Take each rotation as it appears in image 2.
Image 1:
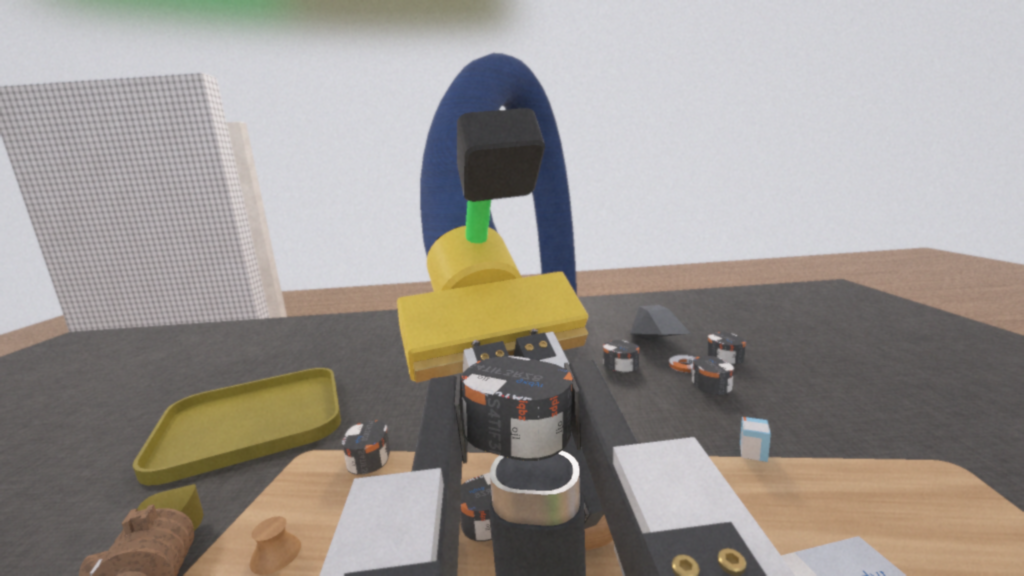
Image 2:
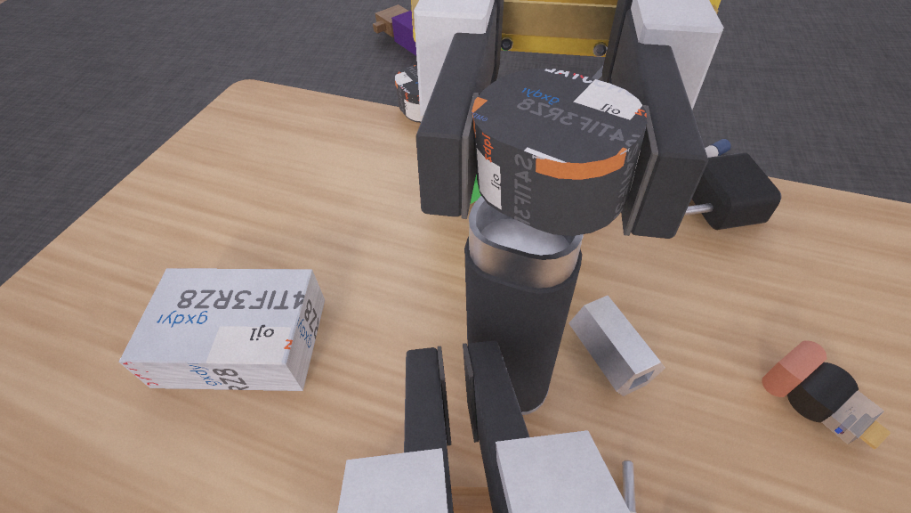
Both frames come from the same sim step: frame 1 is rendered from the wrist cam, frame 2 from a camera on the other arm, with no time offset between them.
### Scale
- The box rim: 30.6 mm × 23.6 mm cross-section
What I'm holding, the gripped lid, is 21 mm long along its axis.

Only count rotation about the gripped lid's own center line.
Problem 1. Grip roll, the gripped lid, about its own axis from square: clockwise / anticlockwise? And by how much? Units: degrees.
29 degrees clockwise
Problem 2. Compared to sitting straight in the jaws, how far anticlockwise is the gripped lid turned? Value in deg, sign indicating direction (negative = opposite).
-29
